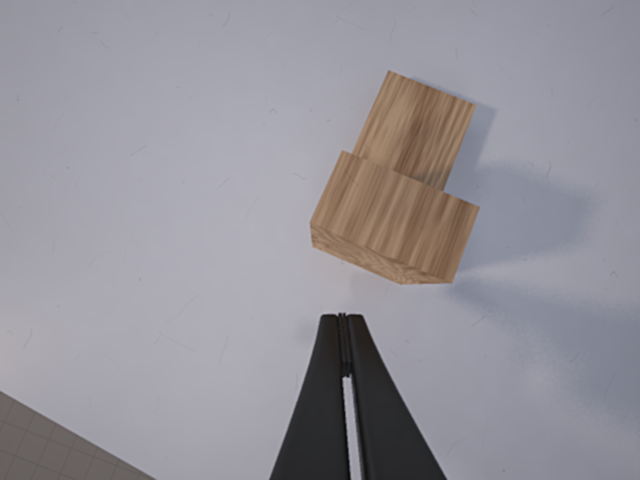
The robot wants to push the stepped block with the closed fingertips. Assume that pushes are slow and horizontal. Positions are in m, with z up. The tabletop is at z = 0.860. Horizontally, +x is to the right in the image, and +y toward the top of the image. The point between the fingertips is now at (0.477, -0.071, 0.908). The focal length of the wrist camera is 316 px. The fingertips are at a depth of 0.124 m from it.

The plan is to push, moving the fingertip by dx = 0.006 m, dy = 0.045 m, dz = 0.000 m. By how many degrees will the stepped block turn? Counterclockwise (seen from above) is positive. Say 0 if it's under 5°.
-9
